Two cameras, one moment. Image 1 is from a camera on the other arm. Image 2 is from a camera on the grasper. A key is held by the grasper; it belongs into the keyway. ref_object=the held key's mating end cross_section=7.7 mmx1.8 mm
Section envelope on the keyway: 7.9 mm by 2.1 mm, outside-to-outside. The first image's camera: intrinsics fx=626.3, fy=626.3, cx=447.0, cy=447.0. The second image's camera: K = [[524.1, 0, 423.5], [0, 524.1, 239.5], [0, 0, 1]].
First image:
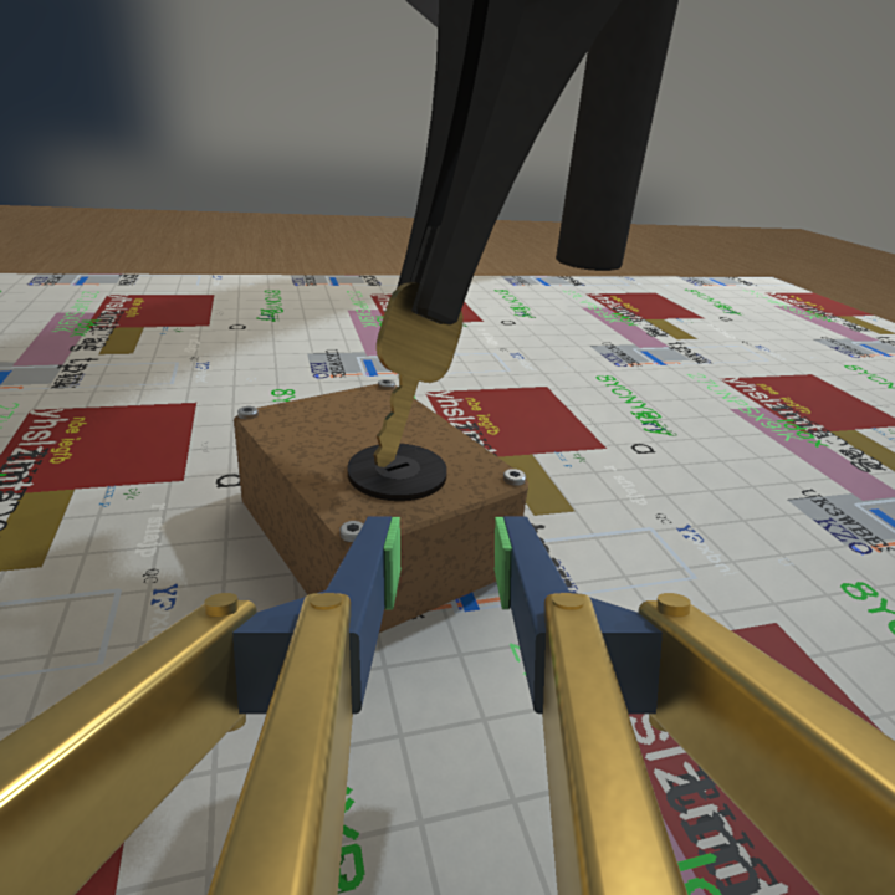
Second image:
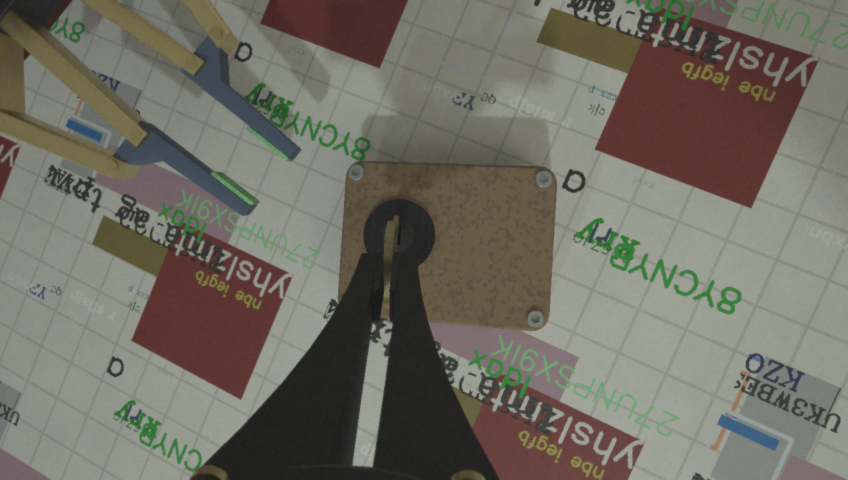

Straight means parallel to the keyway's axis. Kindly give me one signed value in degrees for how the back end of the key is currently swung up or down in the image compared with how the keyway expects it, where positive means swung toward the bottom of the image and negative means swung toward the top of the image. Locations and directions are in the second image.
+26°

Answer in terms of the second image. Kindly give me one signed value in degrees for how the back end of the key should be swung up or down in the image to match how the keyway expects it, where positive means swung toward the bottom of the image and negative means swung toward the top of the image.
-26°

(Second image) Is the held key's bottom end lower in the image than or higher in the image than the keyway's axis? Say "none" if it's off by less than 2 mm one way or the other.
higher

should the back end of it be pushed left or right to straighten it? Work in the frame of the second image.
left

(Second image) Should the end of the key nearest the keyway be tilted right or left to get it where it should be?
right

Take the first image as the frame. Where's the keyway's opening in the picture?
[397, 467]

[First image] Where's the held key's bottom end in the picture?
[379, 466]

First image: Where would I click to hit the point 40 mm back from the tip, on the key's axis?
[420, 336]

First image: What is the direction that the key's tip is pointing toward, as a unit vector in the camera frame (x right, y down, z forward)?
[-0.31, 0.95, 0.07]

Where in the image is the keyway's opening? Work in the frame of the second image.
[398, 235]

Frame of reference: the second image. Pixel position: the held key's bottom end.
[396, 218]

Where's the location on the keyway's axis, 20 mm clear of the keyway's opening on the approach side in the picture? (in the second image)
[385, 232]

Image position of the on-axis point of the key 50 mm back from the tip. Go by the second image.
[389, 276]

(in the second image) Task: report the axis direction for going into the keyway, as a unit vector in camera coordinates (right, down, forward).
[0.19, 0.04, 0.98]

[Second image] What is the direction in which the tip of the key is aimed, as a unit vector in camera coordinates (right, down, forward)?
[0.00, -0.41, 0.91]

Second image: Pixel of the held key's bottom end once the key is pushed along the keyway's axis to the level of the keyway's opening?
[398, 219]

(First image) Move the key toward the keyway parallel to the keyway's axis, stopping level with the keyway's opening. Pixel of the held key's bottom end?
[379, 473]

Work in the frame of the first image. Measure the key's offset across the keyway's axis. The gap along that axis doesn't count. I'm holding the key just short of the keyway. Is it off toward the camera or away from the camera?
It's off toward the camera.

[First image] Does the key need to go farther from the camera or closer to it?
Farther from the camera, by 3.8 mm.
